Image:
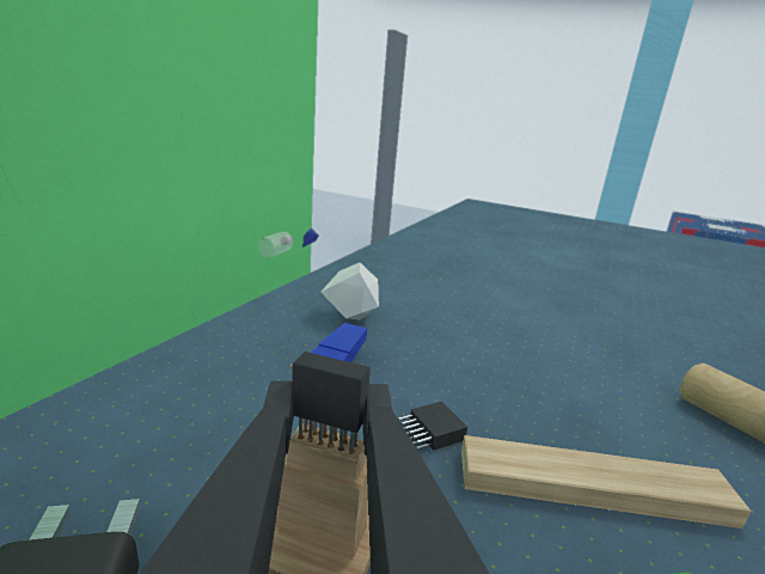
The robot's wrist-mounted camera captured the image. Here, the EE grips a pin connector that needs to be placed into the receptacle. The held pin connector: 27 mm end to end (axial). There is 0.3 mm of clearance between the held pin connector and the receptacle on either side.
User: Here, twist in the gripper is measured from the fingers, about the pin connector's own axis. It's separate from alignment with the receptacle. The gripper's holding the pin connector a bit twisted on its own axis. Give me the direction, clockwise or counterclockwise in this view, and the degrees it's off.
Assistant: Clockwise, 21°
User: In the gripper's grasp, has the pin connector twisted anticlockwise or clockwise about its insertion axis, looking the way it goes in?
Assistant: Clockwise
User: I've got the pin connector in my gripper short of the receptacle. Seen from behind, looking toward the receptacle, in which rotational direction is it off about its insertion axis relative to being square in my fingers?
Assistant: Clockwise
